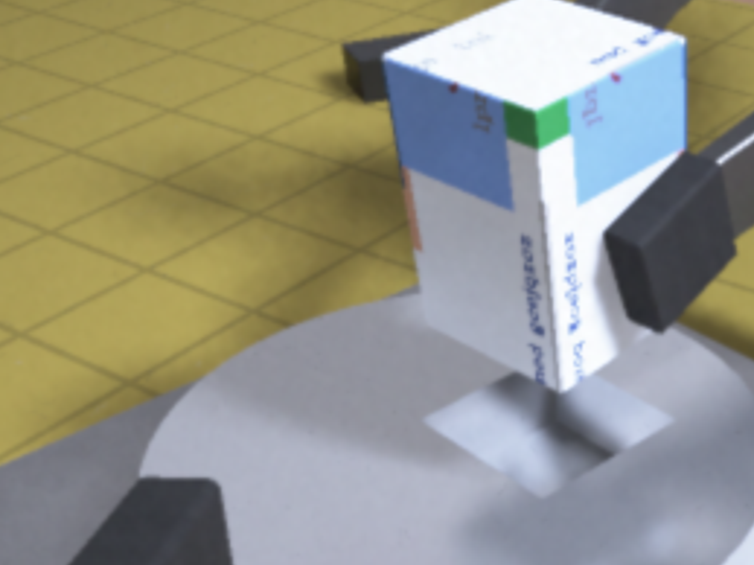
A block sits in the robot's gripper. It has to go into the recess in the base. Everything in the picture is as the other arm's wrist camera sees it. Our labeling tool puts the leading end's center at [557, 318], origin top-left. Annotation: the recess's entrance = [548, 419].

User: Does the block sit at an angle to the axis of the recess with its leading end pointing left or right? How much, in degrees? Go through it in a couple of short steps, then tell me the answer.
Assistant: Leading end at [557, 318]
50 mm back along its center line: [535, 65]
If it were straight, that would be at [546, 60]
The difference has a component of 11.8 px left
At about 5.81 px/mm, that's 11.8 / 5.81 = 2.0 mm
Its upper end leans asin(2.0 / 50) = 2° that way, so its leading end points right
Final answer: 2° right

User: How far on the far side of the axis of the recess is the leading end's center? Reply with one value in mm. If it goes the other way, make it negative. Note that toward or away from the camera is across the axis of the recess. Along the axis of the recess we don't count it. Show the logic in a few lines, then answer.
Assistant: Leading end at [557, 318], recess at [548, 419]
Gap along the axis ≈ 26.7 mm
Pushed straight in, it lands at [562, 428]
Its miss has a component of 9.7 px to the near side
Scale that way ≈ 2.65 px/mm
Offset = 9.7 / 2.65 = 3.7 mm
Final answer: -3.7

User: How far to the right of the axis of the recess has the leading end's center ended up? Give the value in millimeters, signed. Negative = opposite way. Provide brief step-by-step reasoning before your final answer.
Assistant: Leading end at [557, 318], recess at [548, 419]
Gap along the axis ≈ 26.7 mm
Pushed straight in, it lands at [562, 428]
Its miss has a component of 13.3 px right
Scale that way ≈ 4.63 px/mm
Offset = 13.3 / 4.63 = 2.9 mm
Final answer: +2.9

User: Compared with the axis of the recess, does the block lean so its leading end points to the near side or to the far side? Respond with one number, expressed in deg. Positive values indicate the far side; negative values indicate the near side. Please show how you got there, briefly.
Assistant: Leading end at [557, 318]
50 mm back along its center line: [535, 65]
If it were straight, that would be at [546, 60]
The difference has a component of 3.9 px to the near side
At about 2.08 px/mm, that's 3.9 / 2.08 = 1.9 mm
Its upper end leans asin(1.9 / 50) = 2° that way, so its leading end points to the far side
Final answer: +2

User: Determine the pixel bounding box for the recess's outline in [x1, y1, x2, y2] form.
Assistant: [420, 351, 676, 498]

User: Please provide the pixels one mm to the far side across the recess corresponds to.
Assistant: 2.6

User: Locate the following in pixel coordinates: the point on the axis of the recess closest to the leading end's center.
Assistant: [542, 309]

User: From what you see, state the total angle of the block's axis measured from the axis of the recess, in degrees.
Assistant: 3
